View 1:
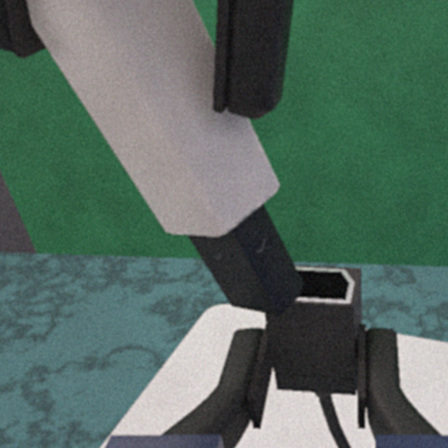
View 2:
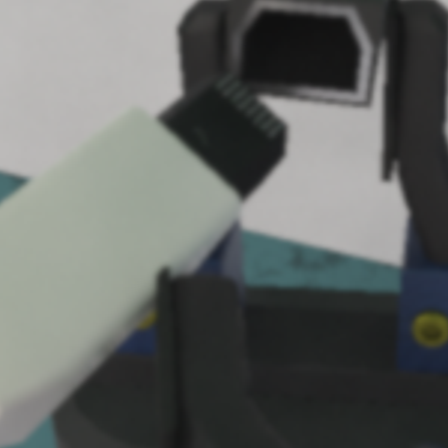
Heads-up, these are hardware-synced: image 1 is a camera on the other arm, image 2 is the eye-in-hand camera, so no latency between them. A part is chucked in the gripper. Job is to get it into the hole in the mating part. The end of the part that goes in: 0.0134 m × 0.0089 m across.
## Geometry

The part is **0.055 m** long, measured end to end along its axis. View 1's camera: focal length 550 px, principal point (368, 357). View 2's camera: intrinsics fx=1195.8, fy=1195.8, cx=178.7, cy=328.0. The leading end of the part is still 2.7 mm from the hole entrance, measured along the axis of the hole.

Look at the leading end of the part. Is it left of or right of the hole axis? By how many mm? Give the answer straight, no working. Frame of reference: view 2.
4.1 mm left

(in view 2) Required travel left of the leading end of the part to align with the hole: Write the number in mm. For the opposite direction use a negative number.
-4.1

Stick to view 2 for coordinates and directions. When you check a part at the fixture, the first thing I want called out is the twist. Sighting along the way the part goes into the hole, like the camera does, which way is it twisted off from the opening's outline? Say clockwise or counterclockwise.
clockwise

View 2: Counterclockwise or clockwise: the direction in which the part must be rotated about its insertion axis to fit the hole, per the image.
counterclockwise

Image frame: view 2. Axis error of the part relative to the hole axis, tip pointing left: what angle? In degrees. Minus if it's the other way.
-19

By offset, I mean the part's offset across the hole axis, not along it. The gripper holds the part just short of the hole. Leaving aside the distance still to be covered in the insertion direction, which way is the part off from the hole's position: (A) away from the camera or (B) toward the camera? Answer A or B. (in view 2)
A

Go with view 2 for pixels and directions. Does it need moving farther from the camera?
No.
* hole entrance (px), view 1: (313, 284)
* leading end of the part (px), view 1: (271, 296)
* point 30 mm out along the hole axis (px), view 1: (300, 126)
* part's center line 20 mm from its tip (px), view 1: (215, 197)
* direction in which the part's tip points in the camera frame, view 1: [0.33, 0.72, 0.61]
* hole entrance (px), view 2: (301, 50)
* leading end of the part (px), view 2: (241, 121)
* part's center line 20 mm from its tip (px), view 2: (150, 201)
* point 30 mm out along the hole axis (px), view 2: (260, 190)
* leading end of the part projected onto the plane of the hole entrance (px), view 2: (245, 110)
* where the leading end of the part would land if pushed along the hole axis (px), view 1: (273, 308)
